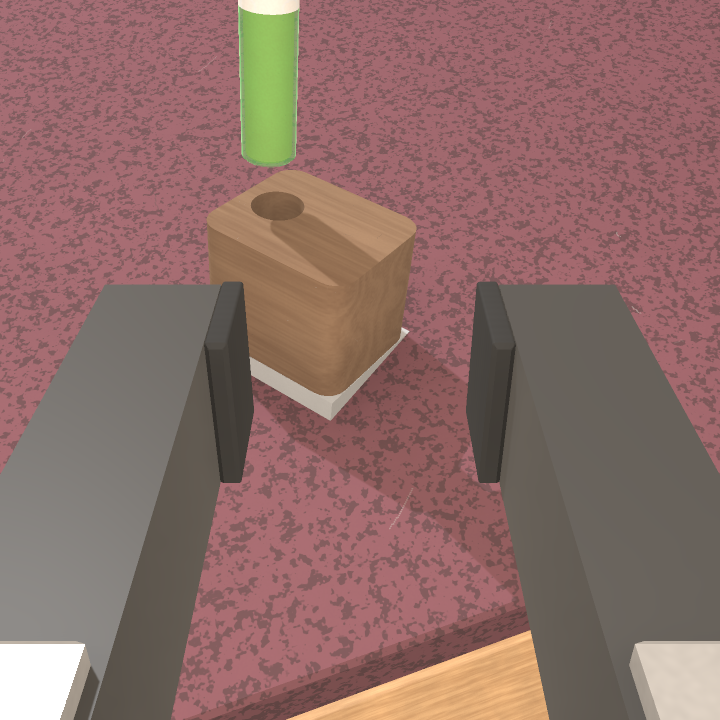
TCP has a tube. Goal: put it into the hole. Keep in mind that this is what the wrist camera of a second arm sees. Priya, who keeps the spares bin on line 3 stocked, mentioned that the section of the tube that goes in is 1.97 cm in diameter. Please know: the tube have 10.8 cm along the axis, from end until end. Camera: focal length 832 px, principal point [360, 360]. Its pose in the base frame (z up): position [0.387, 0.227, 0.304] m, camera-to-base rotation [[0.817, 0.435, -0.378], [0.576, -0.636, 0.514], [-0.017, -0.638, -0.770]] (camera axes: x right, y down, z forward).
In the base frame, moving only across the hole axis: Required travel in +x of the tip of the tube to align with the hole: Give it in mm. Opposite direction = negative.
3.2
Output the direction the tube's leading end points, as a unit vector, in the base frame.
[0.03, -0.19, -0.98]
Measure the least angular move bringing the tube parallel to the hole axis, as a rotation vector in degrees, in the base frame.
[2, 2, 0]
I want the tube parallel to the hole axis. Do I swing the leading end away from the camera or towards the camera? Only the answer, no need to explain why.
Away
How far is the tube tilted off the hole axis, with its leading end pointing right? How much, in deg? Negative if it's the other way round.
0
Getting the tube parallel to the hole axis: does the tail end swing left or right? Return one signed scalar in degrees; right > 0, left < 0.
0
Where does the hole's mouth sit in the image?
[277, 205]
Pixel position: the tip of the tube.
[268, 155]
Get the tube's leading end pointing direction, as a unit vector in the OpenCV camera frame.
[-0.07, 0.76, 0.64]
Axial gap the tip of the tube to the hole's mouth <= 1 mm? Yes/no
No
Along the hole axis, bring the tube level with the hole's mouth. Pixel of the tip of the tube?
[268, 204]
